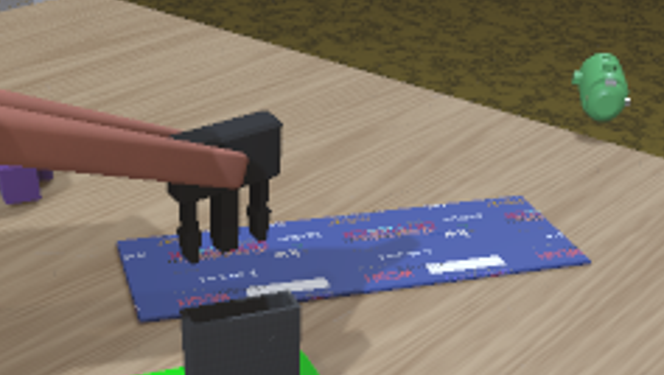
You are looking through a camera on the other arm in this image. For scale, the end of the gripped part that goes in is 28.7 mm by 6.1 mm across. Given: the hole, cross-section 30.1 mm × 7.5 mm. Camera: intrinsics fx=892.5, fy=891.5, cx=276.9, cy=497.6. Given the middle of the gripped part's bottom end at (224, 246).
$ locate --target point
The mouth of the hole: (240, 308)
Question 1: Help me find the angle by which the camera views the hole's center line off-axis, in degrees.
59°
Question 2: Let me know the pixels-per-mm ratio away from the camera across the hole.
1.9
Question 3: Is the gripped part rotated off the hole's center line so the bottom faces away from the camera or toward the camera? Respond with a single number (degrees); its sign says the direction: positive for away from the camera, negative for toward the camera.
6
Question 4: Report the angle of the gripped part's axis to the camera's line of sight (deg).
57°
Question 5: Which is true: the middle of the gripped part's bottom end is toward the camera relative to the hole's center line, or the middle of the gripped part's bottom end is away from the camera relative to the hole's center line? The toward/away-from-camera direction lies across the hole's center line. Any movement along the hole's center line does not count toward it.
away
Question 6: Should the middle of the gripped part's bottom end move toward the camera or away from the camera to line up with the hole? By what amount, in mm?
toward, 19.1 mm
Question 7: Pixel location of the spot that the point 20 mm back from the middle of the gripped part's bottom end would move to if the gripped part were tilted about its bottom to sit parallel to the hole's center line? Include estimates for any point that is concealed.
(222, 180)
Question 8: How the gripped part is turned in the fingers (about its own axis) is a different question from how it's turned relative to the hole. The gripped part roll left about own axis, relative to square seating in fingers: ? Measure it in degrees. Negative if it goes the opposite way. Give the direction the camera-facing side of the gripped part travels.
0
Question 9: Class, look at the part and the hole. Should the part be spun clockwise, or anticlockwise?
clockwise
